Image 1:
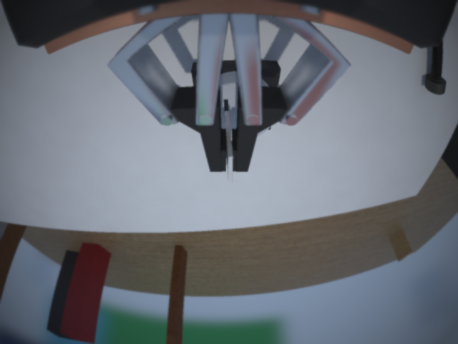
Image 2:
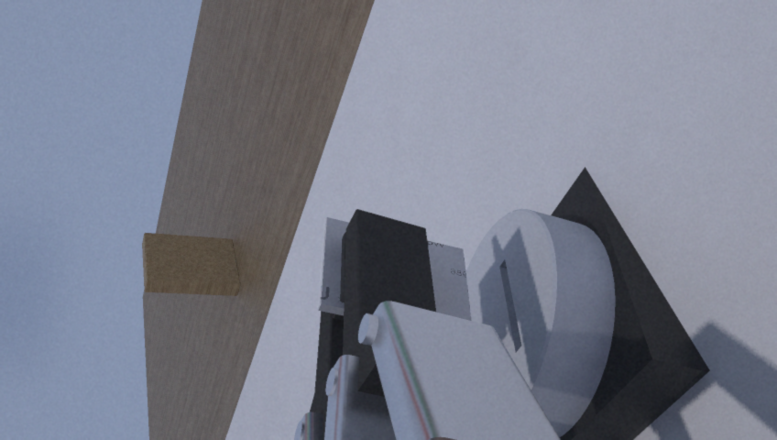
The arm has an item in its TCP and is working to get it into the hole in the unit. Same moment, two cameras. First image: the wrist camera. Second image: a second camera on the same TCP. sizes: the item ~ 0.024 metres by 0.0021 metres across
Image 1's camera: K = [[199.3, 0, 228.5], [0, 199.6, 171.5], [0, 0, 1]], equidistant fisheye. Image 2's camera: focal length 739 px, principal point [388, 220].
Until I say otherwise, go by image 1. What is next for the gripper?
It's lined up and straight, so push it straight in.
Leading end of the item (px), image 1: [226, 126]
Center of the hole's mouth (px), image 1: [226, 114]
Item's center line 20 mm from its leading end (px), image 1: [228, 152]
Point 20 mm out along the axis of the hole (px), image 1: [227, 137]
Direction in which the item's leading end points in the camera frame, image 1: [-0.06, -0.85, 0.53]
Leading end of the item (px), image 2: [466, 292]
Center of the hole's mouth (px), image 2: [510, 303]
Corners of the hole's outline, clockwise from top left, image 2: [504, 258], [521, 345], [515, 353], [499, 266]
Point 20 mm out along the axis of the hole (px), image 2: [425, 283]
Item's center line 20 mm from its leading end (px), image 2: [377, 273]
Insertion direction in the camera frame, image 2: [0.93, 0.24, 0.26]
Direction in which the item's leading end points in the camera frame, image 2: [0.95, 0.22, 0.23]
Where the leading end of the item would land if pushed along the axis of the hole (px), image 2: [510, 303]
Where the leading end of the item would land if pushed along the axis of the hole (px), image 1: [226, 114]
